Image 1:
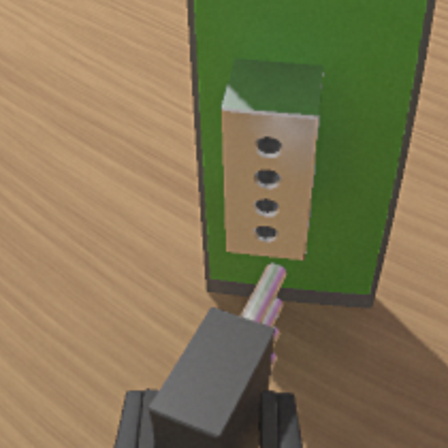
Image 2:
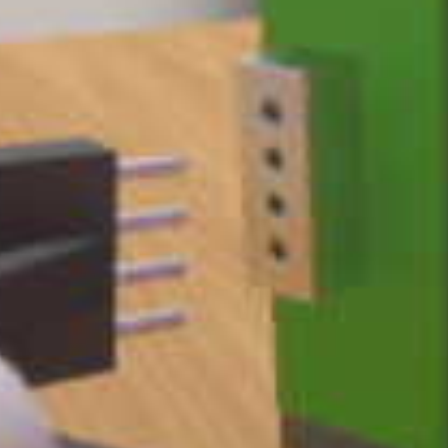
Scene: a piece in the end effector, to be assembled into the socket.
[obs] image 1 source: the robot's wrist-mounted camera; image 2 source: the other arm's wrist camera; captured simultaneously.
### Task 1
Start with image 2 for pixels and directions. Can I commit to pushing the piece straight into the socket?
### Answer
Not yet. Tilt the piece's back end 10° down in the image and 11° toward the camera, pivoting on its leading end. Shift the piece 4 mm up in the image and 3 mm away from the camera. Then push it straight in.
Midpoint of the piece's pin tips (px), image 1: (272, 317)
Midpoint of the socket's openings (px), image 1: (267, 193)
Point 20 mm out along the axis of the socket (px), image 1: (250, 284)
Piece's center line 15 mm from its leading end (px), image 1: (234, 390)
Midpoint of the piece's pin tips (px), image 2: (181, 241)
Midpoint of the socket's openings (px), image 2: (273, 183)
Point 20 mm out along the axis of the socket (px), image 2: (183, 215)
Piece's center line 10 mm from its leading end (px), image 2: (120, 251)
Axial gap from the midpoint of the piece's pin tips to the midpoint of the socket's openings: 25 mm
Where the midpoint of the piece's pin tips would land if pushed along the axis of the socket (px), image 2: (291, 200)
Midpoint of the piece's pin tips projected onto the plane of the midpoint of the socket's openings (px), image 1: (289, 203)
